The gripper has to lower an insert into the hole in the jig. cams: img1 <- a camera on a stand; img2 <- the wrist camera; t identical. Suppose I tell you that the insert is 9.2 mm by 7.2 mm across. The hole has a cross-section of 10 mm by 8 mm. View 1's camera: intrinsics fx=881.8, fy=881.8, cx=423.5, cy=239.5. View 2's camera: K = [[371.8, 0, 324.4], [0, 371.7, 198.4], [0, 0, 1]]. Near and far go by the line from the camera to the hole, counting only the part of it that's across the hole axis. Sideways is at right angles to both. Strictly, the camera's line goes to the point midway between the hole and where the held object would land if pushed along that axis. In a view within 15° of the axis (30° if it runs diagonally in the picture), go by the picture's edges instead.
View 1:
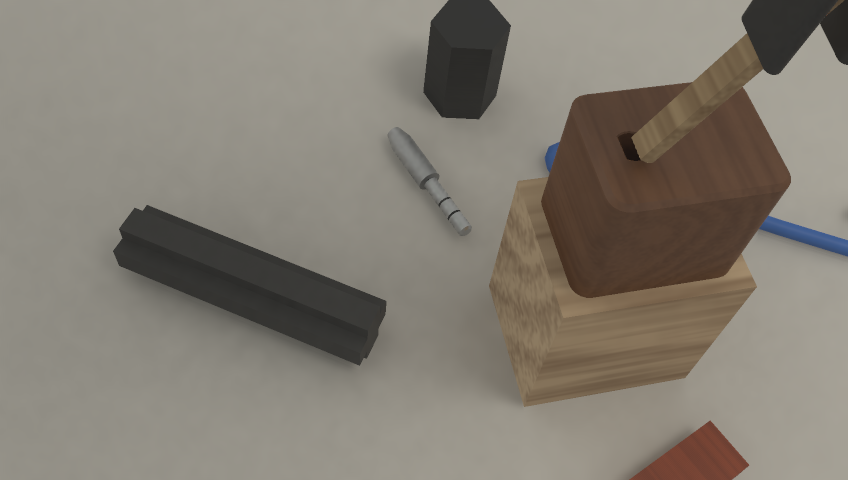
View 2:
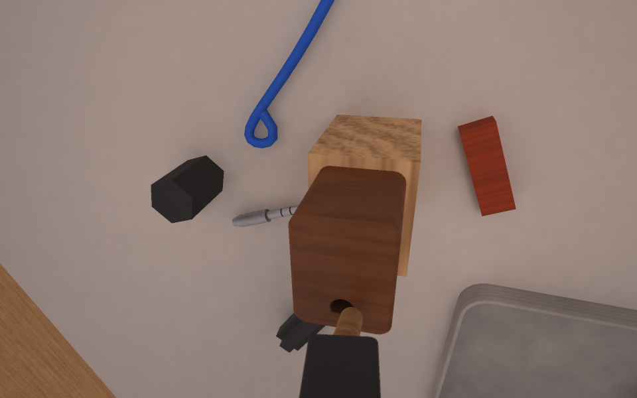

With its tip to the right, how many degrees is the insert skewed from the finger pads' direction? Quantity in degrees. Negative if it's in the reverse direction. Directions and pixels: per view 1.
-25

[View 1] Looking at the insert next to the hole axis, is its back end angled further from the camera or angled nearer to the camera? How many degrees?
Further, 14°

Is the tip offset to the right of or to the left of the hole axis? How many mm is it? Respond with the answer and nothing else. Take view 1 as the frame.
Right, 2.8 mm

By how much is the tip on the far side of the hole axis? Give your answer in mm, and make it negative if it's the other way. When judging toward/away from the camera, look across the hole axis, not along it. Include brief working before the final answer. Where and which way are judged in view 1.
View 1: tip at (641, 150), hole at (632, 145)
View 2: tip at (351, 318), hole at (342, 309)
Let g be the gap along the axis, d the offset away from view 1's camera, and s the offset to the right in view 1
s ≈ 2.8 mm
In view 1 it looks -0.2 mm out along the axis: 0.67 g + 0.74 d - 0.01 s = -0.2
In view 2 it looks 2.2 mm out along the axis: 0.71 g - 0.33 d - 0.62 s = 2.2
Solving: g = 3.8 mm, d = -3.7 mm
Answer: -3.7
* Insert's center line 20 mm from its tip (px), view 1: (693, 105)
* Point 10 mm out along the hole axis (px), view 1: (642, 122)
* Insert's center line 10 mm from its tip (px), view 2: (348, 327)
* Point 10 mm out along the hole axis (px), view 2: (337, 327)
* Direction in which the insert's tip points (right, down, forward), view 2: [0.17, -0.04, 0.98]
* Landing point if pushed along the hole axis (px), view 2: (353, 311)
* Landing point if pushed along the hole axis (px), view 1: (637, 158)
